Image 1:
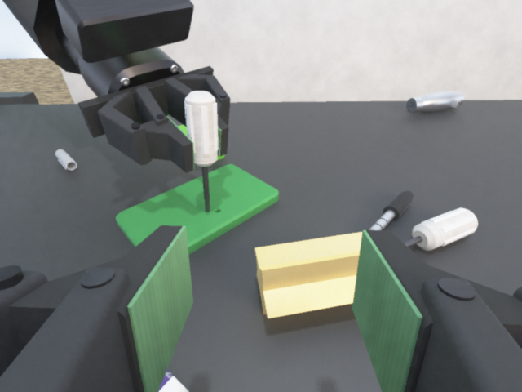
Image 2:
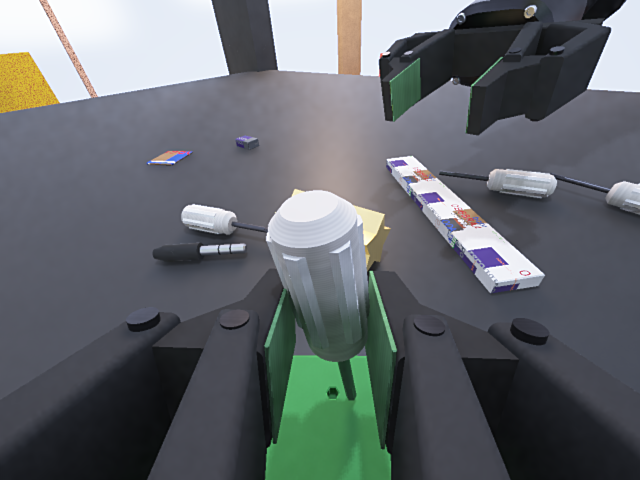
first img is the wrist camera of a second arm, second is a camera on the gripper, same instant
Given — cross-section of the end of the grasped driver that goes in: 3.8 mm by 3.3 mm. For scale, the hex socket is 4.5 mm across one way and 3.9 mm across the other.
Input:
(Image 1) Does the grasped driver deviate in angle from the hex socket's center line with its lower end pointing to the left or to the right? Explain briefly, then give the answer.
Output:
Lower end at (207, 210)
50 mm back along its center line: (203, 144)
If it were straight, that would be at (196, 146)
The difference has a component of 7.2 px to the right
At about 1.68 px/mm, that's 7.2 / 1.68 = 4.3 mm
Its upper end leans asin(4.3 / 50) = 5° that way, so its lower end points to the left
So: Left
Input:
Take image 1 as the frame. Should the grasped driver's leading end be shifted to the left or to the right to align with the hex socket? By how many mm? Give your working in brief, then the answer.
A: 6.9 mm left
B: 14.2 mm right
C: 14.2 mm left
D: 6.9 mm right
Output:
Lower end at (207, 210), hex socket at (217, 210)
Gap along the axis ≈ 2.5 mm
Pushed straight in, it lands at (208, 213)
Its miss has a component of 9.8 px to the left
Scale that way ≈ 1.42 px/mm
Offset = 9.8 / 1.42 = 6.9 mm
So: D
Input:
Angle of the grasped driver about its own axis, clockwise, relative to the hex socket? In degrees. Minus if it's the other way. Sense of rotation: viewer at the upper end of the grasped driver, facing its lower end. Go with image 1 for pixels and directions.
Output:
0
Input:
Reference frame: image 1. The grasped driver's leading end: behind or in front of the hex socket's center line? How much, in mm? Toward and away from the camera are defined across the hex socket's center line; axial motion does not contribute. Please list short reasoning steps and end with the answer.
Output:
Image 1: lower end at (207, 210), hex socket at (217, 210)
Image 2: lower end at (351, 395), hex socket at (332, 393)
Let g be the gap along the axis, d the offset away from image 1's camera, and s the offset to the right in image 1
s ≈ -6.9 mm
In image 1 it looks 0.8 mm out along the axis: 0.79 g + 0.62 d + 0.01 s = 0.8
In image 2 it looks -1.5 mm out along the axis: 0.37 g - 0.76 d + 0.54 s = -1.5
Solving: g = 2.5 mm, d = -1.7 mm
So: 1.7 mm in front
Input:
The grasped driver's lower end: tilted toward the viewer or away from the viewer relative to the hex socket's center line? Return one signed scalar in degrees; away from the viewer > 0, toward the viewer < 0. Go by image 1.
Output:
-2
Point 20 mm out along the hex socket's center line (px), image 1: (214, 187)
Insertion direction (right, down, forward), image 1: [0.03, 0.81, 0.59]
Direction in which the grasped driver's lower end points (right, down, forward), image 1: [-0.05, 0.84, 0.54]
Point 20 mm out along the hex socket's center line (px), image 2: (330, 366)
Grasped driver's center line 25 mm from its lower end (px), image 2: (343, 360)
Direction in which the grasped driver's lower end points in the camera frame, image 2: [0.17, 0.78, 0.61]
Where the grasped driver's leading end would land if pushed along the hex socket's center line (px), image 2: (351, 398)
